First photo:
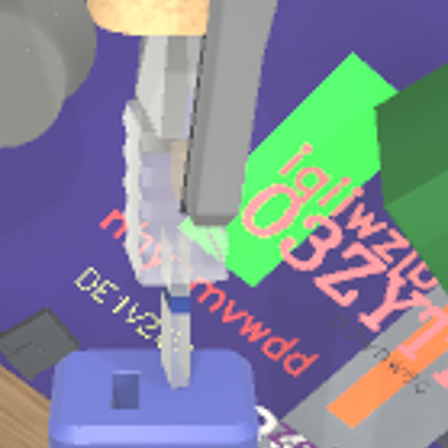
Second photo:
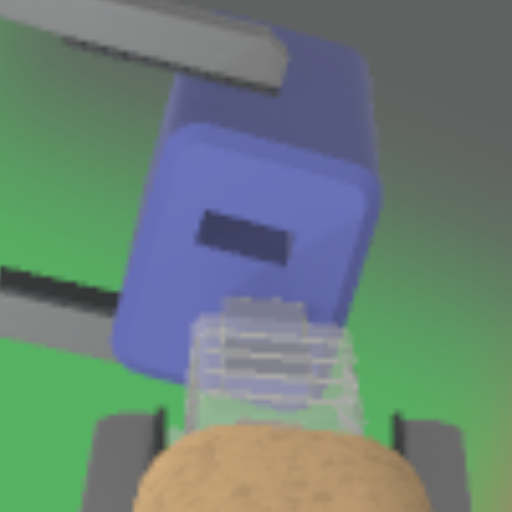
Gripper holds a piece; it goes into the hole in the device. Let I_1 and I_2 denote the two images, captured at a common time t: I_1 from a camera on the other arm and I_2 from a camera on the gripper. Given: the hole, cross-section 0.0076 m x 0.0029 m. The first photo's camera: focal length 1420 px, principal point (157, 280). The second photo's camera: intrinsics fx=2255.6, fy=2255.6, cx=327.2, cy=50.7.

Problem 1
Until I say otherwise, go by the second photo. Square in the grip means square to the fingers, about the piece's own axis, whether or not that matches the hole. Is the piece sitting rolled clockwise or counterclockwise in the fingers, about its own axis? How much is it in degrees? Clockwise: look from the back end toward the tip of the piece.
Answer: Clockwise, 5 degrees
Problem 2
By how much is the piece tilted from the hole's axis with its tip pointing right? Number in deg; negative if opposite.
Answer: -3
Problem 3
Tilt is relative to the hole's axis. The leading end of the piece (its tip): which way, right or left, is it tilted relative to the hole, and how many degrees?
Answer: Left, 3°
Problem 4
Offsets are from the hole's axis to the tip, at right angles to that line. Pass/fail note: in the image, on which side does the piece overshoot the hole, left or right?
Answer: Right
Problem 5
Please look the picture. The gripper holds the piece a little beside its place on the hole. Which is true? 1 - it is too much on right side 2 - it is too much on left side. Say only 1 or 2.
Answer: 1
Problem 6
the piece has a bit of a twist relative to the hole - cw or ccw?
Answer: ccw
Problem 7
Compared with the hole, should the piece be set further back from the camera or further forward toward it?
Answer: Further forward
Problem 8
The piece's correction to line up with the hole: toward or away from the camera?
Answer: Toward
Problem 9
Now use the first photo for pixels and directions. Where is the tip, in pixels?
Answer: (174, 373)
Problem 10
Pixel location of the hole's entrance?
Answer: (125, 390)
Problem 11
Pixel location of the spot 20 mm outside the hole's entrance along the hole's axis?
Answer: (123, 225)
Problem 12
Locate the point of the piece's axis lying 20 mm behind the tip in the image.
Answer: (175, 207)
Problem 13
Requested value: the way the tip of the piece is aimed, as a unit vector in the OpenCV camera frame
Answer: [0.00, 0.91, 0.42]
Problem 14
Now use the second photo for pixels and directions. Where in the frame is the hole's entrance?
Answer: (246, 239)
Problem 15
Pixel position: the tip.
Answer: (262, 310)
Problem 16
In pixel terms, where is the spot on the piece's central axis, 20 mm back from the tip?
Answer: (269, 412)
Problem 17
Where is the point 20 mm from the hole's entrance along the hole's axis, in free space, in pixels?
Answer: (239, 330)
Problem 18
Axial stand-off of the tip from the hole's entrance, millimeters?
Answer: 0.3 mm
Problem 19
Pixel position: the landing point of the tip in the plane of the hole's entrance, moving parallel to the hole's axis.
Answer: (262, 308)
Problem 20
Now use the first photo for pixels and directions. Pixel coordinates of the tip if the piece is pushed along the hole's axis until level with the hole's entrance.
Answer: (174, 376)
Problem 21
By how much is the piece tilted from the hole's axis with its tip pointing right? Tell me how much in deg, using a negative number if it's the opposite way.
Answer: 0
